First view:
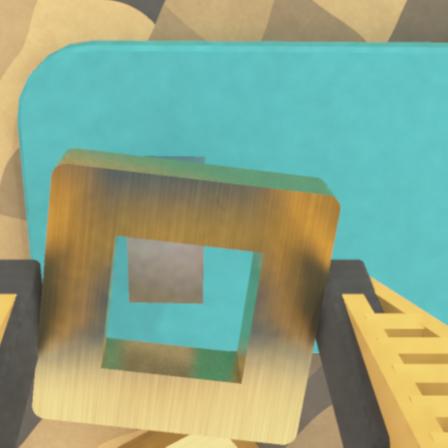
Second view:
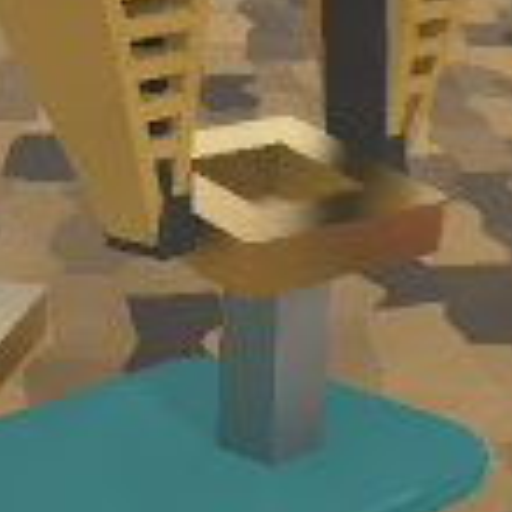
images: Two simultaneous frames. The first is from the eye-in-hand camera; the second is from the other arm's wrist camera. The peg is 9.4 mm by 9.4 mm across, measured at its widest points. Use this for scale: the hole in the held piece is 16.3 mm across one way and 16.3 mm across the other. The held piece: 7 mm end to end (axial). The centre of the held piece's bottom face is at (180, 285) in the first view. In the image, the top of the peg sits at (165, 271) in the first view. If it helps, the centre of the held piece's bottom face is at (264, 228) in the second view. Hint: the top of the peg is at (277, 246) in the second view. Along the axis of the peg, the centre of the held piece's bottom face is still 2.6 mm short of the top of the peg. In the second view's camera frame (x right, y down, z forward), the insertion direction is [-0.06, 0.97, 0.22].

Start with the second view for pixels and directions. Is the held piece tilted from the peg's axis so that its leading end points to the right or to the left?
left

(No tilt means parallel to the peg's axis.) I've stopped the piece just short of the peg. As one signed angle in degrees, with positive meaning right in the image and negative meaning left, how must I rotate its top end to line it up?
-4°

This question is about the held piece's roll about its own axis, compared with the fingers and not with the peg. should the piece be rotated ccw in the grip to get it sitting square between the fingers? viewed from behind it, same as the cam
yes

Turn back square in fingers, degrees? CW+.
-7°

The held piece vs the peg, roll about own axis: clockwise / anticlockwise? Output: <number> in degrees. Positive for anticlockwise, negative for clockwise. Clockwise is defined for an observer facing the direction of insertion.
-7

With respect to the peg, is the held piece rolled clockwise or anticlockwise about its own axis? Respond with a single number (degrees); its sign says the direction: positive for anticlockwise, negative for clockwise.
-7

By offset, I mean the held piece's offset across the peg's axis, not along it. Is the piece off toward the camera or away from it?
toward

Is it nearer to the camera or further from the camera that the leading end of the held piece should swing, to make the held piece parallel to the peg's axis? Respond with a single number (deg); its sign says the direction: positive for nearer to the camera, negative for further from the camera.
7

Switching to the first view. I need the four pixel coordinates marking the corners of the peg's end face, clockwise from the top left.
(126, 237), (203, 238), (202, 303), (129, 302)

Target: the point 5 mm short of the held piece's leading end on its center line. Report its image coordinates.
(180, 303)

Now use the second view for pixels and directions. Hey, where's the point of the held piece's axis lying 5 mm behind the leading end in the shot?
(269, 190)

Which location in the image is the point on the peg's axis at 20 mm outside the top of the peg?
(282, 87)

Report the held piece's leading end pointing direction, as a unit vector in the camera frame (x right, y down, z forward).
[-0.14, 0.93, 0.33]

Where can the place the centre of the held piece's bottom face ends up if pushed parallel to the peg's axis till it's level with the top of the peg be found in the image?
(264, 249)

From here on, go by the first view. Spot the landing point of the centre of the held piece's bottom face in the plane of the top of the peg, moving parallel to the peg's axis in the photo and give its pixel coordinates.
(181, 273)

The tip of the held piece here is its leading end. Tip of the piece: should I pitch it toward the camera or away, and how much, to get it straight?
Toward, 8°

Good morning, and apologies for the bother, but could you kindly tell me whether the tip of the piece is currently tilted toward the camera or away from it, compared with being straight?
Away

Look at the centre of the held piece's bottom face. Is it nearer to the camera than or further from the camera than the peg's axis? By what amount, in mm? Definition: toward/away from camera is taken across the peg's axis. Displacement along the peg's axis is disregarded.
0 mm
